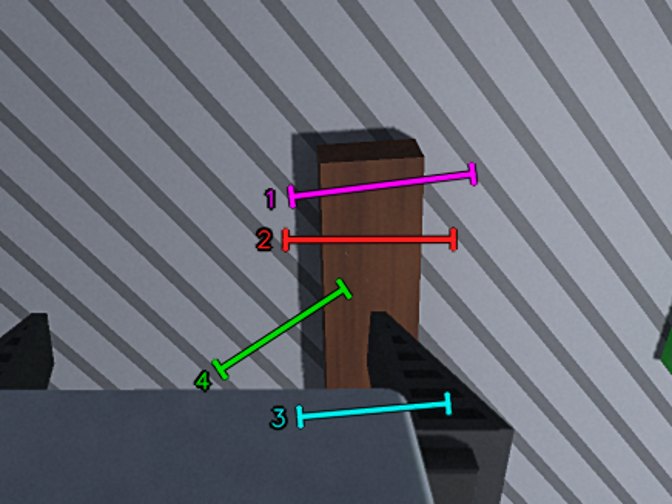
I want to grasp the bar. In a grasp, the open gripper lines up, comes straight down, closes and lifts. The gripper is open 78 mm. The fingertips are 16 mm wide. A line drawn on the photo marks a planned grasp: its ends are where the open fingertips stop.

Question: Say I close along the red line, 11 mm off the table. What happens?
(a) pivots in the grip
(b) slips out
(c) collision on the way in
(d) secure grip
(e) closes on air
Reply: d
